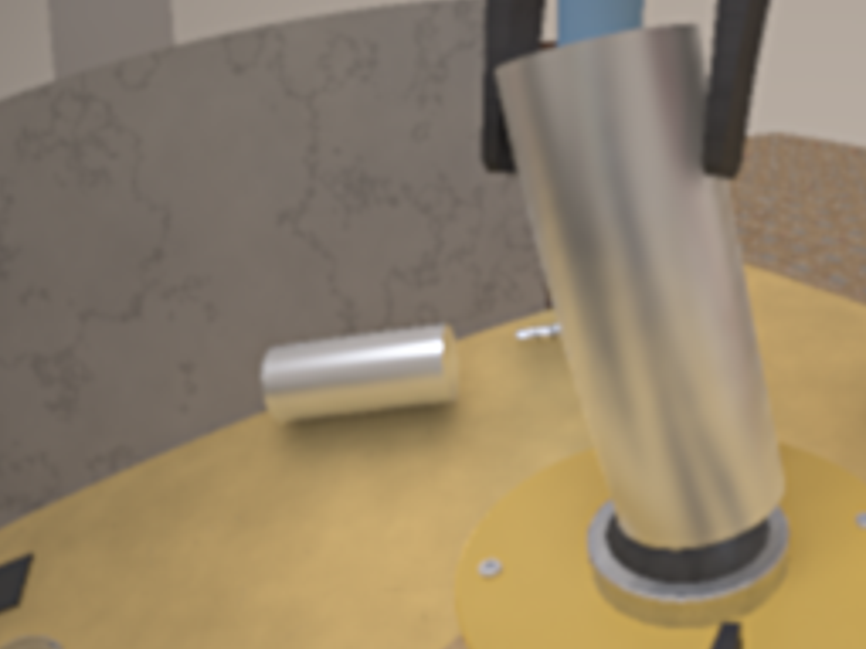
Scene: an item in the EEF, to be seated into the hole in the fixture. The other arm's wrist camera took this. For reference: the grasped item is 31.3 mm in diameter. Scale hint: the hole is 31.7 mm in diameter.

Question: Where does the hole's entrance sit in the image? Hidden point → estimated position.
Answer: x=687, y=528
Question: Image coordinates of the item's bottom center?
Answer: x=700, y=496
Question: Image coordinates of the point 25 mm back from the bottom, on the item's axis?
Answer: x=668, y=371
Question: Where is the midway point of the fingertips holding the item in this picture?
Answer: x=606, y=173
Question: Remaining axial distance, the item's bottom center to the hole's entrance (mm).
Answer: 8.7 mm
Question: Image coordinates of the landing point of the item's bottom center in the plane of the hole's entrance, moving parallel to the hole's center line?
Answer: x=702, y=533
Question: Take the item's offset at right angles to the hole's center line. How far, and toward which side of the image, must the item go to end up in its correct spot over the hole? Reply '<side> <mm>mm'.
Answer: left 2.9mm
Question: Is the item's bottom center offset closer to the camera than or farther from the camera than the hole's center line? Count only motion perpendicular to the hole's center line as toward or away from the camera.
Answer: closer
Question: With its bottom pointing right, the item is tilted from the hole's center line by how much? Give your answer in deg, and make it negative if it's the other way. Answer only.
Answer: 10
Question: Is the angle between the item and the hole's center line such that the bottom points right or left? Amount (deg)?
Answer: 10 degrees right
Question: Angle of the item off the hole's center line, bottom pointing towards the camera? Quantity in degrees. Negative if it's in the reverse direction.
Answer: 4
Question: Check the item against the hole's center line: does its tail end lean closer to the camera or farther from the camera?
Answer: farther
